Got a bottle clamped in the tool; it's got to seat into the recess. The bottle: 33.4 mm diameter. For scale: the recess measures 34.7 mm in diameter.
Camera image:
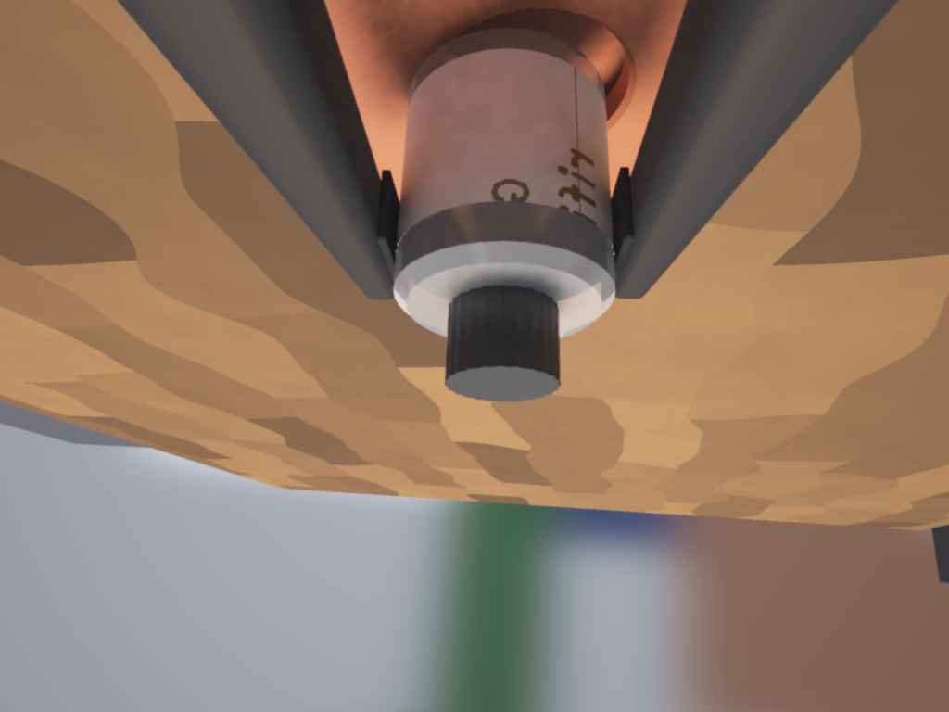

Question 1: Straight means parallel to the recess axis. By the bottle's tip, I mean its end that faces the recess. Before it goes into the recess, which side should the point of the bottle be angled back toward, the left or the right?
It should be angled back toward the left.

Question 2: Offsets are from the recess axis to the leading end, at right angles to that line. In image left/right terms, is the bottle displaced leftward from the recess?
Yes

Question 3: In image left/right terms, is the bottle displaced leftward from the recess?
Yes

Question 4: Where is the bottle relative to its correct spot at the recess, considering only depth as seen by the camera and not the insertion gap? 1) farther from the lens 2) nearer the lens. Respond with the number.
2

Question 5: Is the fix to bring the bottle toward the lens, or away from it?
Away from the lens, 1 mm.
